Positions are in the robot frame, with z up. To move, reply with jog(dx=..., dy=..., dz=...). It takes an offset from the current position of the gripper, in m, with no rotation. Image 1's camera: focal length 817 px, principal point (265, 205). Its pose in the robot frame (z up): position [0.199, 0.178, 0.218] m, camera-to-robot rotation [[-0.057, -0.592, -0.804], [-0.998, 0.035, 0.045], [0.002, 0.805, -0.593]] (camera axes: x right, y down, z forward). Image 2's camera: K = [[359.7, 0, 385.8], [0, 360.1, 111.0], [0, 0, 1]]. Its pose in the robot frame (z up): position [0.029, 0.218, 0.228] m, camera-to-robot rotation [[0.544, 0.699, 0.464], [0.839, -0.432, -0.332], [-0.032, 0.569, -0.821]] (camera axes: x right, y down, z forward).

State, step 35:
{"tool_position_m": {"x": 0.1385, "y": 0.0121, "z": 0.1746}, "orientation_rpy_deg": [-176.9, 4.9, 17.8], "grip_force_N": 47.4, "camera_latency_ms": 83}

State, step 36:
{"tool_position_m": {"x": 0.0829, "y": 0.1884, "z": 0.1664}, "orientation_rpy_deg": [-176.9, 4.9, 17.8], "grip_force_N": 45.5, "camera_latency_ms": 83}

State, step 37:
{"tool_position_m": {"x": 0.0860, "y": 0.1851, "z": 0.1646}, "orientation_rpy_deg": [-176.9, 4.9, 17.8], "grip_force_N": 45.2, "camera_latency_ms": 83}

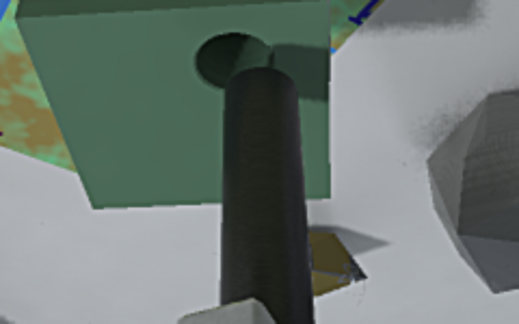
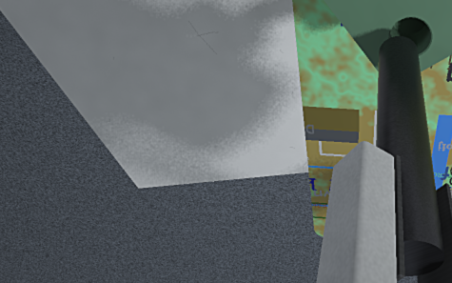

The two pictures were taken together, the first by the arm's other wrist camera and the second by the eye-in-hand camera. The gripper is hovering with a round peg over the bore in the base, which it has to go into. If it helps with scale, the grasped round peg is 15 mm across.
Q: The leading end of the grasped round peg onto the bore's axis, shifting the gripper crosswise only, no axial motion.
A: jog(dx=0.0004, dy=0.0053, dz=0.0000)
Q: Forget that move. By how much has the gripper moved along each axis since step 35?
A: {"x": -0.0525, "y": 0.1730, "z": -0.0100}
